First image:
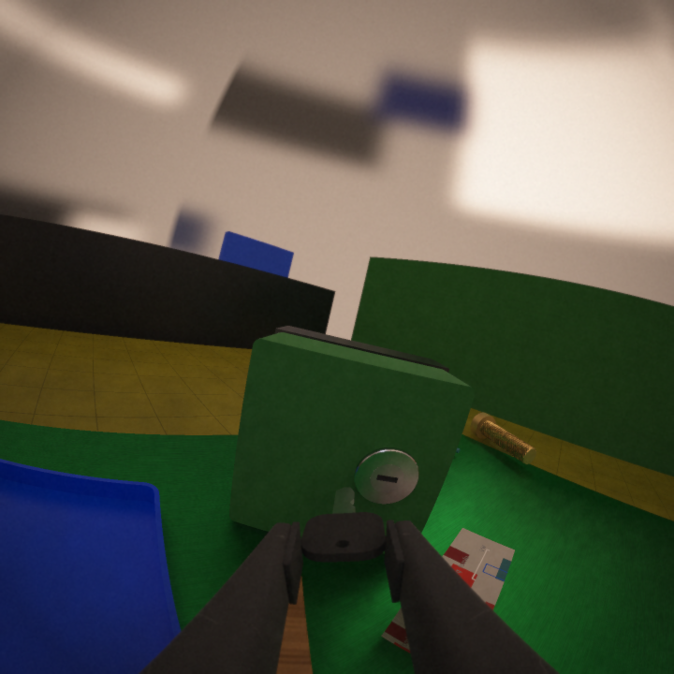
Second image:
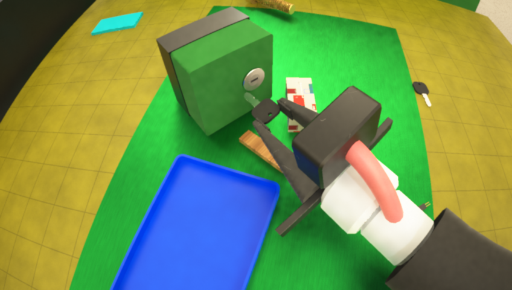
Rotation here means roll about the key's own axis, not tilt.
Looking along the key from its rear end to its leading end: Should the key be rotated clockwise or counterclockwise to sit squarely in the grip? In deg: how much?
3 degrees clockwise
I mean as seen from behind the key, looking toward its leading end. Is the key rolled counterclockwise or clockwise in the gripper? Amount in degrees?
3 degrees counterclockwise
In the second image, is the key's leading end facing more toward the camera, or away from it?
Away
